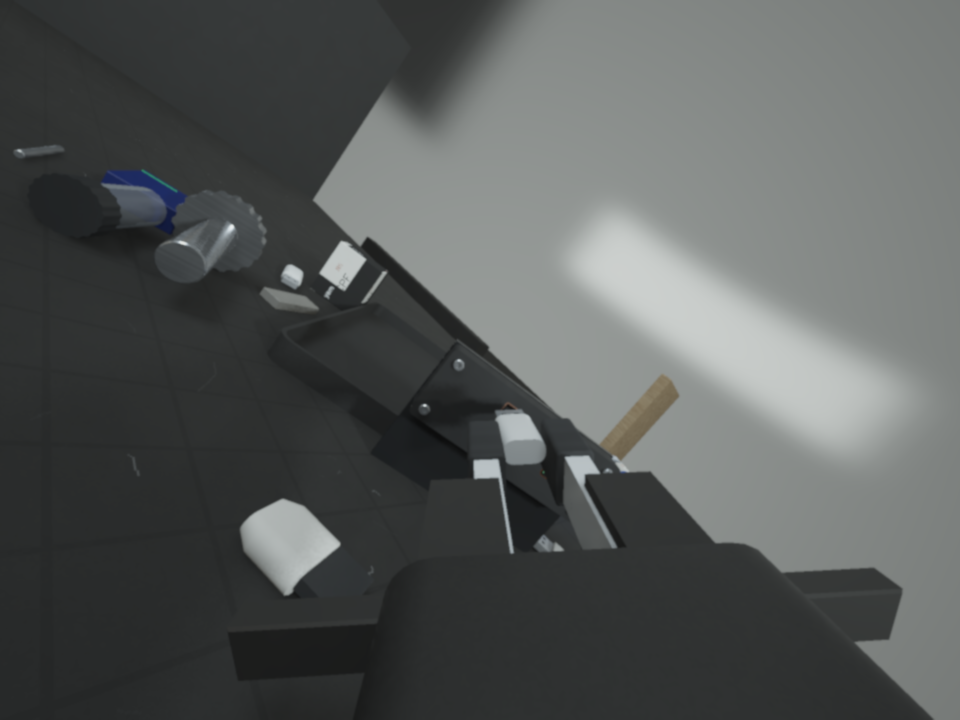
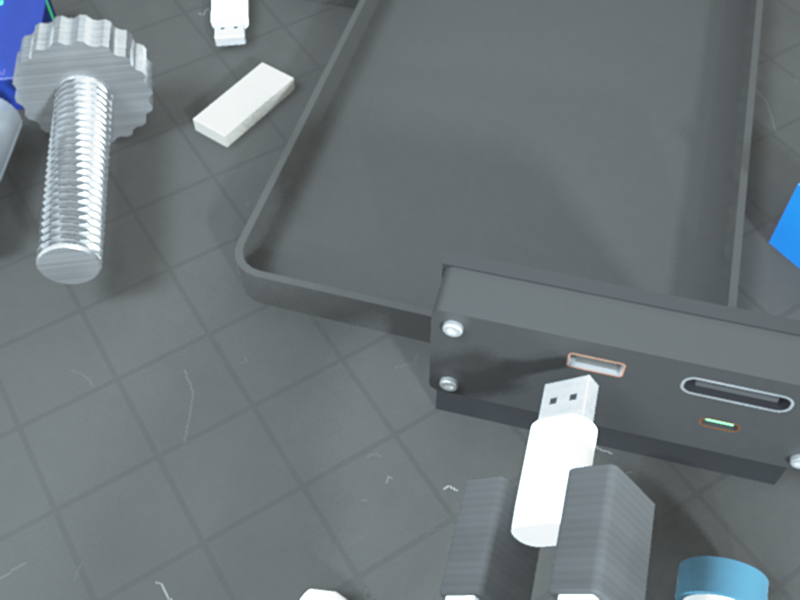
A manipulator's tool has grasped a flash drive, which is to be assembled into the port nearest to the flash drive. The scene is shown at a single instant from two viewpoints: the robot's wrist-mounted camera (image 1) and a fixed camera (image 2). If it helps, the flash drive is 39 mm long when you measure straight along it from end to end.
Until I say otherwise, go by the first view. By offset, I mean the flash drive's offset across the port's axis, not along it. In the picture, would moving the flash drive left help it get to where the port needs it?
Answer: No
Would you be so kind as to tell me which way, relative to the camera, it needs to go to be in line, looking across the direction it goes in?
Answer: Away from the camera
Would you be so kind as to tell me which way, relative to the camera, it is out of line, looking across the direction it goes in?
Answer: Toward the camera
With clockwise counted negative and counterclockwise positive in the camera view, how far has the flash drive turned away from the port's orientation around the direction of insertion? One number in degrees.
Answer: +39°
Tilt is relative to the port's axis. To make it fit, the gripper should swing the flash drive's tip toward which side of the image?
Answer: Right
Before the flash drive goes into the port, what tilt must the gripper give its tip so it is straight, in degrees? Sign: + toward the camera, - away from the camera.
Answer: +2°
